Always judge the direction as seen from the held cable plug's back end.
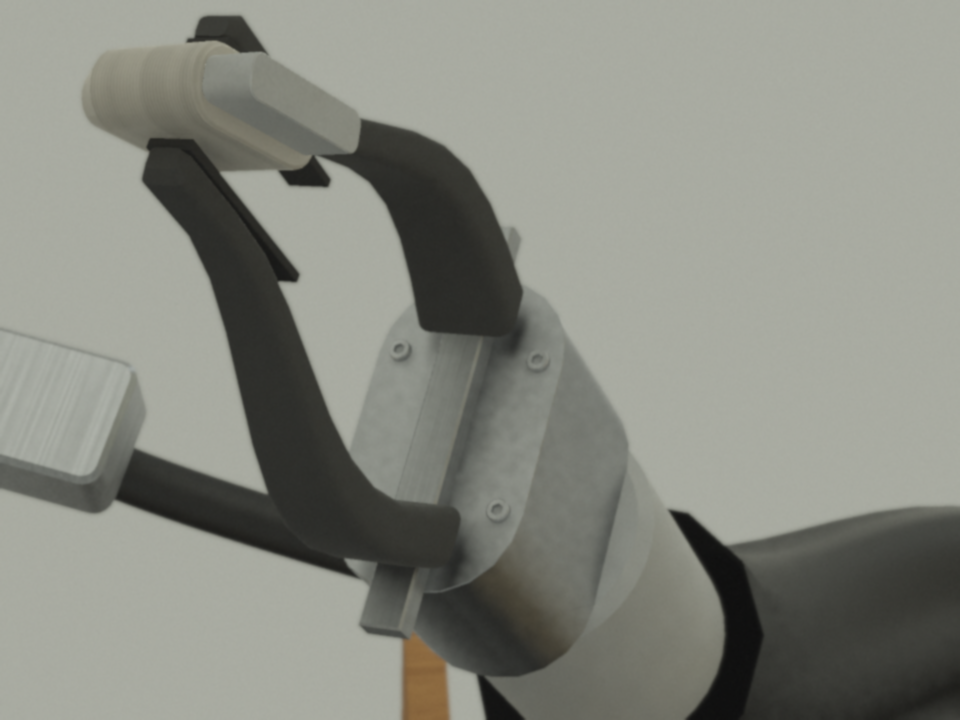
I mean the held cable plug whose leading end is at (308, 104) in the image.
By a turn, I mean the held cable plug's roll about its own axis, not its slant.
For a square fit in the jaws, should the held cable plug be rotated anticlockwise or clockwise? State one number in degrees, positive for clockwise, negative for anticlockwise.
-15.5
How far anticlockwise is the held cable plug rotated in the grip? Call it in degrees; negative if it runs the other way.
-15.5
